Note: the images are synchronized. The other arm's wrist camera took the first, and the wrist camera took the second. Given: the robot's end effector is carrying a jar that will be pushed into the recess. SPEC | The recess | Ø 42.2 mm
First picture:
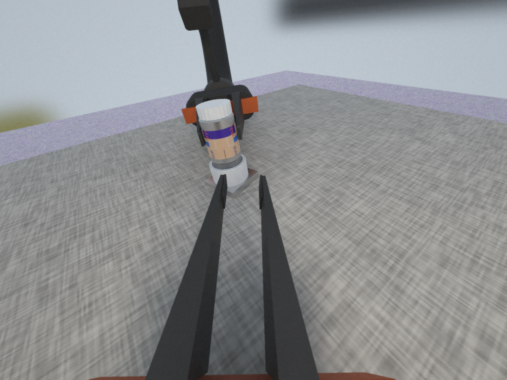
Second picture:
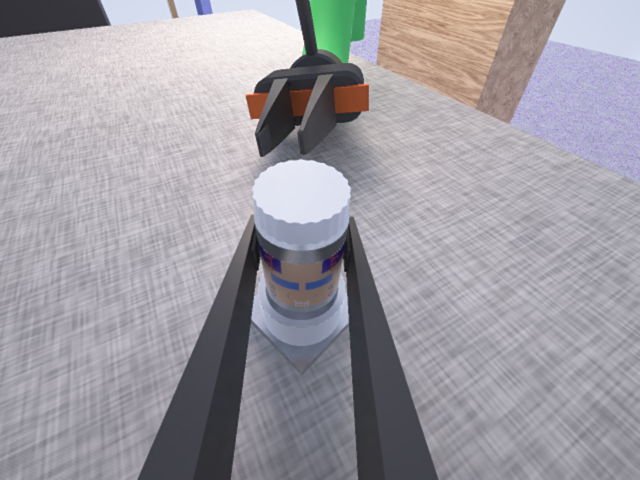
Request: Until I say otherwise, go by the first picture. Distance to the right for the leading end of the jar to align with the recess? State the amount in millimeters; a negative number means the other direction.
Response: 0.2

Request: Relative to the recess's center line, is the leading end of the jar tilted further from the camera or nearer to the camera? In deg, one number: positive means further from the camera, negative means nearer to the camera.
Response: 0
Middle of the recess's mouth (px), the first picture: (227, 160)
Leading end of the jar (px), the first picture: (226, 157)
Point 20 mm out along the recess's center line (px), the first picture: (224, 147)
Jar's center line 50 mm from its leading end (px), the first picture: (216, 119)
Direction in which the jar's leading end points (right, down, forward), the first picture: [0.13, 0.77, 0.62]
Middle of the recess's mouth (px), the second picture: (302, 286)
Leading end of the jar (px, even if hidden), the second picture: (302, 281)
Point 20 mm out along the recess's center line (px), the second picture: (301, 266)
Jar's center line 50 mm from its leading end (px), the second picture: (302, 218)
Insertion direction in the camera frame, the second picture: [-0.04, 0.65, 0.76]
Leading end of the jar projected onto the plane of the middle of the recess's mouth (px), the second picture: (302, 286)
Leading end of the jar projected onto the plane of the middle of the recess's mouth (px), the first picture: (227, 160)

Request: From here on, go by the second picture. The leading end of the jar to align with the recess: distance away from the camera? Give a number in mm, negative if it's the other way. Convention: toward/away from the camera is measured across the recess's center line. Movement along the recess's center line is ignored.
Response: 0.0
